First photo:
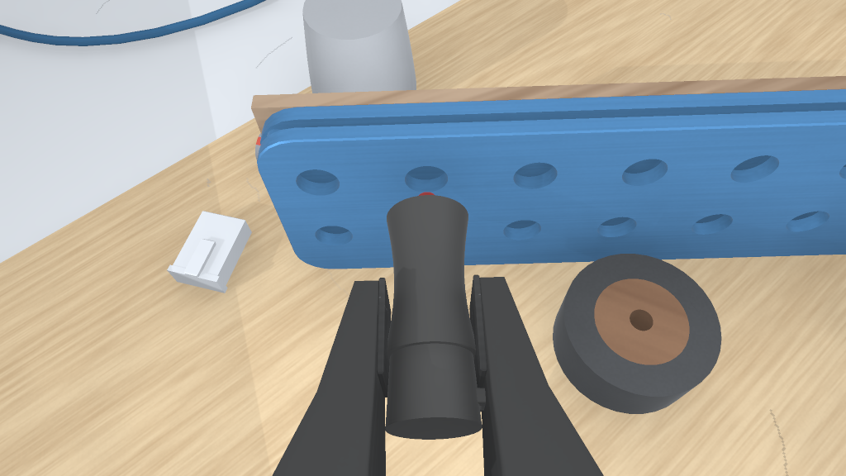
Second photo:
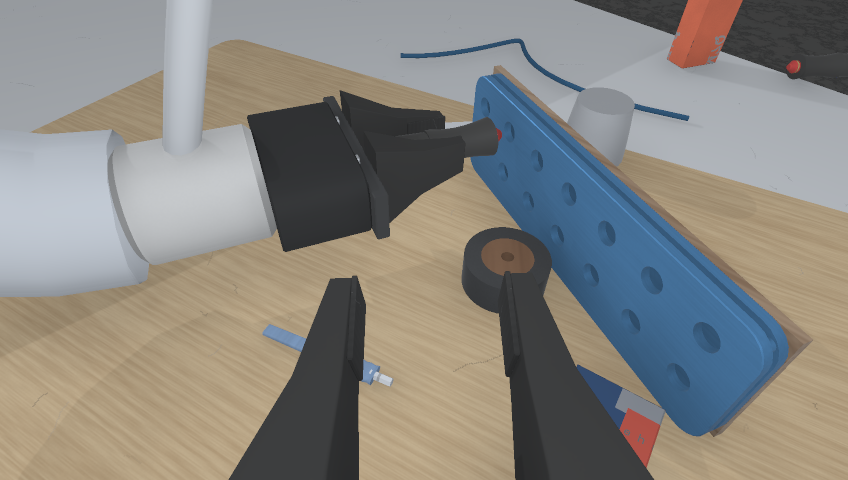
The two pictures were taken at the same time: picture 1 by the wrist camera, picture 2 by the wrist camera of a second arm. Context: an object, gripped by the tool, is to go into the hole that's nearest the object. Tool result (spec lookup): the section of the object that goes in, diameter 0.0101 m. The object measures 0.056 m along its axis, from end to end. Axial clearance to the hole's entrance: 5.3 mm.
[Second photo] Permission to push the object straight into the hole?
Yes. It's lined up and straight, so push it straight in.
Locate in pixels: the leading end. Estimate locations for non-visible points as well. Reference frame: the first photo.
(426, 196)
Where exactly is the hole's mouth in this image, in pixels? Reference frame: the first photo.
(426, 179)
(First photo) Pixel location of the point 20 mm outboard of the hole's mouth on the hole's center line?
(428, 247)
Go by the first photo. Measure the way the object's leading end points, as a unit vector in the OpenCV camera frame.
[-0.02, -0.86, 0.52]
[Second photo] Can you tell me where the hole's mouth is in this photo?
(509, 132)
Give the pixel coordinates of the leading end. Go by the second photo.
(500, 134)
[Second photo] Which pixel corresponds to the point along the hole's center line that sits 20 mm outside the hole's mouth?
(475, 139)
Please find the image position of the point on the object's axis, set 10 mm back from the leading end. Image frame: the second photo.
(483, 137)
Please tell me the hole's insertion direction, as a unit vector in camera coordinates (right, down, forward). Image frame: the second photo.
[0.93, -0.25, 0.28]
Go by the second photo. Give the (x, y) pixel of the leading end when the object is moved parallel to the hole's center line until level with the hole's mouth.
(509, 132)
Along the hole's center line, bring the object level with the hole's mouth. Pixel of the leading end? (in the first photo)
(426, 179)
